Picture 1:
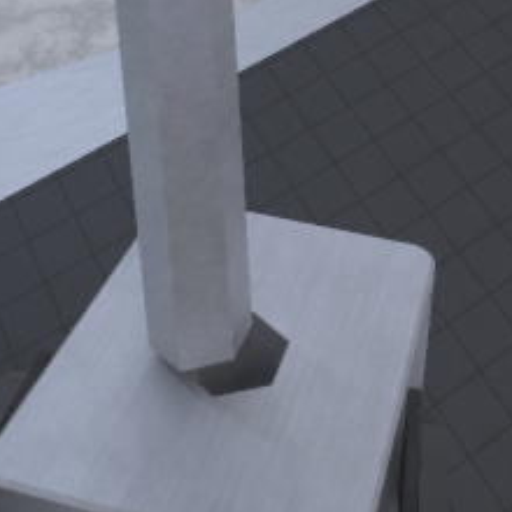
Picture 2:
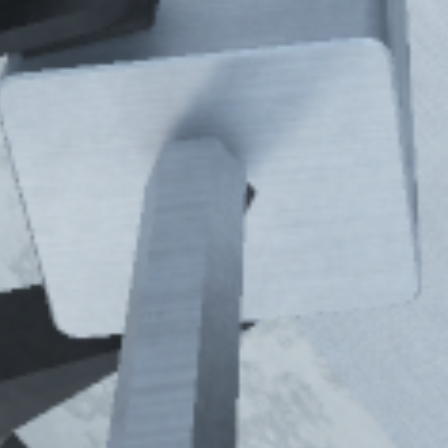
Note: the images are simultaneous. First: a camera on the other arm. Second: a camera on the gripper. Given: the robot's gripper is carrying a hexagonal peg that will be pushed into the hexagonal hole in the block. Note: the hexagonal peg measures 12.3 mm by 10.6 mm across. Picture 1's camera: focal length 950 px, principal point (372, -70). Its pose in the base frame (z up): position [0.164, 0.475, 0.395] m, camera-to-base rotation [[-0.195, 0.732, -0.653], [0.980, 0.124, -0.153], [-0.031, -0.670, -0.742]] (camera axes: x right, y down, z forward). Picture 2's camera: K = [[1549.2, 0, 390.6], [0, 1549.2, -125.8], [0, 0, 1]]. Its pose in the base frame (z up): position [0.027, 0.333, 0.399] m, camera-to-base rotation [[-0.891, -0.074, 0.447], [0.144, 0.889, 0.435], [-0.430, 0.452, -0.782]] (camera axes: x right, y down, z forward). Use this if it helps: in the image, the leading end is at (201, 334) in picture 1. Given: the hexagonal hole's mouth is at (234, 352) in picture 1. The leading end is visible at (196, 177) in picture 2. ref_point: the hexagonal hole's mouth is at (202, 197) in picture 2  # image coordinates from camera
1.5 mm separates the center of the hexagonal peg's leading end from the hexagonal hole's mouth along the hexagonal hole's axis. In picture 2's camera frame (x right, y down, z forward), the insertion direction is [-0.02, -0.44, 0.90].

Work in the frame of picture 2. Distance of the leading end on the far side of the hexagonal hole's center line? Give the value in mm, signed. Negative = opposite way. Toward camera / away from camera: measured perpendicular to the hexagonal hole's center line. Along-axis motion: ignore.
-4.0
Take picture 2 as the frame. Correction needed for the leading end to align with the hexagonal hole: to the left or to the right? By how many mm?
right, 1.1 mm
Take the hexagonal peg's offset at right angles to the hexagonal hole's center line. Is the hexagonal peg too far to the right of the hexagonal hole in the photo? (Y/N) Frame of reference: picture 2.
N
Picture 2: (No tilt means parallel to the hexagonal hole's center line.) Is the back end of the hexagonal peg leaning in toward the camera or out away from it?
toward
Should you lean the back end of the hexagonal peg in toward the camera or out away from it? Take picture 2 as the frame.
away
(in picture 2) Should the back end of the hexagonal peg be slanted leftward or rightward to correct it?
It should be slanted leftward.
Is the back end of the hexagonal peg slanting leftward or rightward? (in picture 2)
It slants rightward.
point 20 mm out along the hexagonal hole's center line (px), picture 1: (235, 214)
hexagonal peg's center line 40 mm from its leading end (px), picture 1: (176, 23)
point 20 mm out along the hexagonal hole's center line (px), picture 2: (186, 309)
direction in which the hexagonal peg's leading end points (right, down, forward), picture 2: [-0.07, -0.35, 0.93]
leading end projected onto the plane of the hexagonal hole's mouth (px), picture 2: (197, 169)
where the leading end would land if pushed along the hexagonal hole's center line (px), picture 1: (201, 344)
